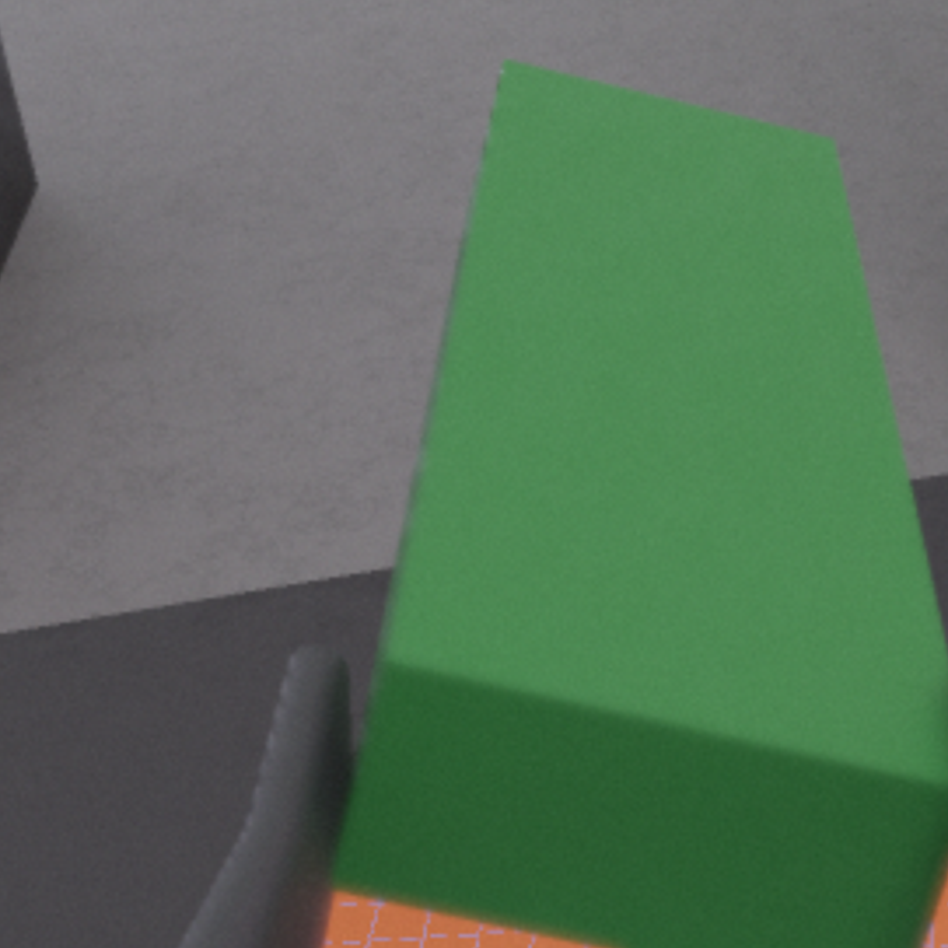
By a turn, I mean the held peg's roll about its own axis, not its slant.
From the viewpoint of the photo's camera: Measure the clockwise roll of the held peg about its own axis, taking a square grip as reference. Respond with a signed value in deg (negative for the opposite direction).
+14

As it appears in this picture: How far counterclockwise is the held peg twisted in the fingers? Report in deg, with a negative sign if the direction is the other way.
-14

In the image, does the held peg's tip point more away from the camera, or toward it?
Away
